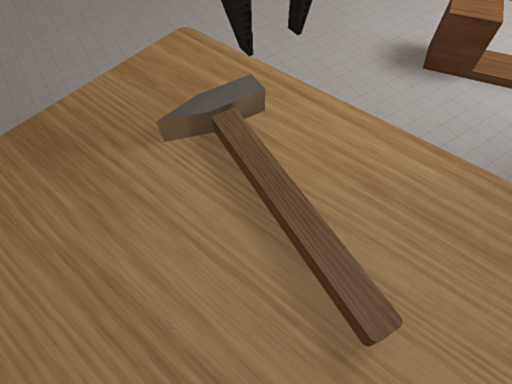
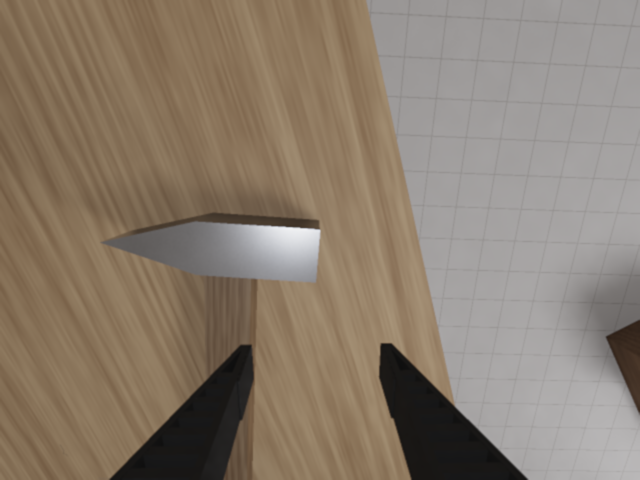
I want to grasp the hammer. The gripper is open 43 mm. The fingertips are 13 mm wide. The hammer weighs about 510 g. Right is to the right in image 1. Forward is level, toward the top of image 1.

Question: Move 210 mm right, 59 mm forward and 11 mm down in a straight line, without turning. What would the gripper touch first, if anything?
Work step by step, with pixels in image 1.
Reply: Path of the gripper's tip: (271, 41) to (500, 10)
Height above the table: 78 mm to 67 mm
Nothing is in the way.
Answer: Nothing
